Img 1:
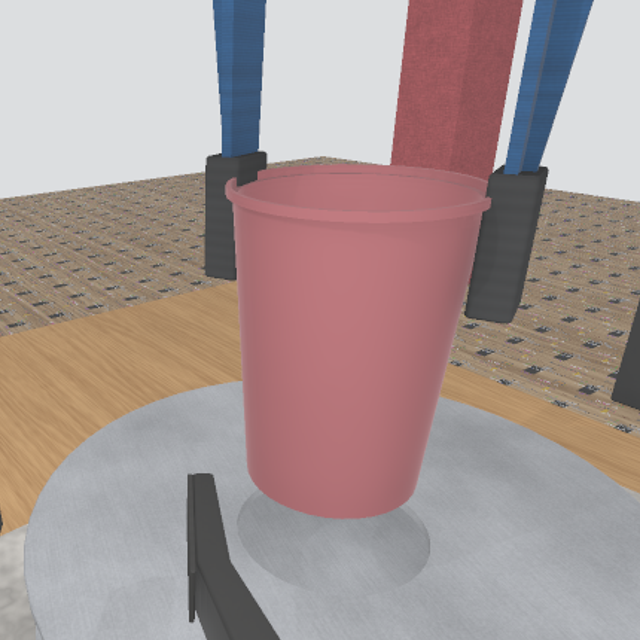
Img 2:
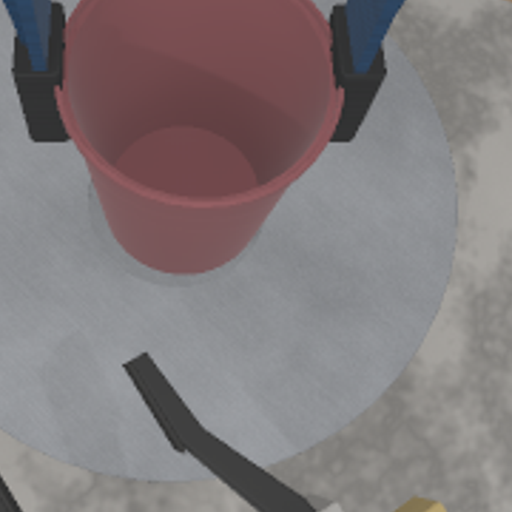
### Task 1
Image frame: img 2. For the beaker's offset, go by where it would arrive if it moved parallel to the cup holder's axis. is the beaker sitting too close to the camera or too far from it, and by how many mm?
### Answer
too close to the camera, 8.2 mm

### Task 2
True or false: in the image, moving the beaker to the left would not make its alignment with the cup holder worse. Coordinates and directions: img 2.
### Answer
True

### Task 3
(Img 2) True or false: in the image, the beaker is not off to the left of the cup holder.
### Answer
True

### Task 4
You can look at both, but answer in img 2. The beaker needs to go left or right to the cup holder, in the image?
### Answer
Left
